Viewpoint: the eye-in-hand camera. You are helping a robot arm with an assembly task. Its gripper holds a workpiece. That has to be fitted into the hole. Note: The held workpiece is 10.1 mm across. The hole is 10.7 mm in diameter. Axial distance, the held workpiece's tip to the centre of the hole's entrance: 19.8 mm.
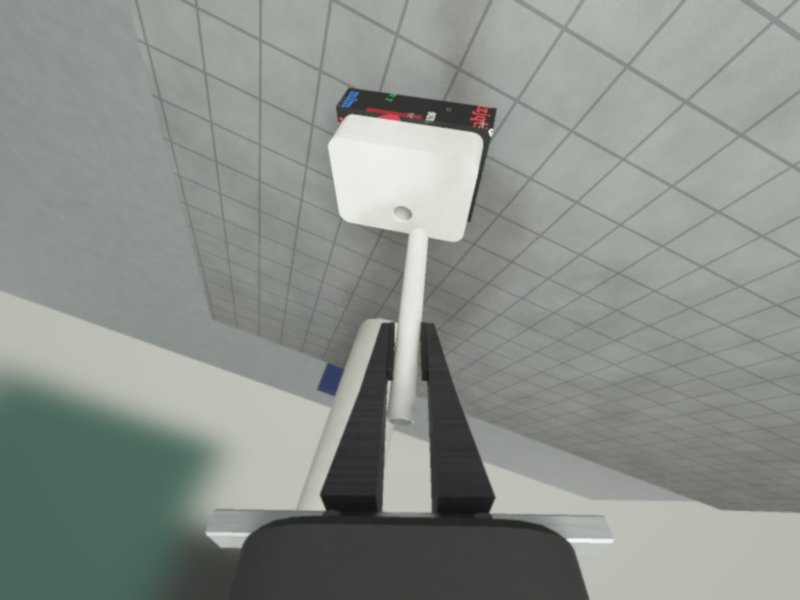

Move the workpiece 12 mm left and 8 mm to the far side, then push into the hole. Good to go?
No. Swing the workpiece's back end 8° left and 2° to the far side, pivoting on its tip. Then make that move, and slide it straight in.
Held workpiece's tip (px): (418, 235)
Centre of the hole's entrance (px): (402, 214)
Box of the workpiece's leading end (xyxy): [409, 228, 428, 242]
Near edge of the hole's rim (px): (404, 207)
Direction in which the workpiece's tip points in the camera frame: [0.10, -0.82, 0.57]
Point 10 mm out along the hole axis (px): (398, 226)
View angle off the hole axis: 44°
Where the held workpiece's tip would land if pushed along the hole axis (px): (426, 210)
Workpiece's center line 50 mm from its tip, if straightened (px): (394, 313)
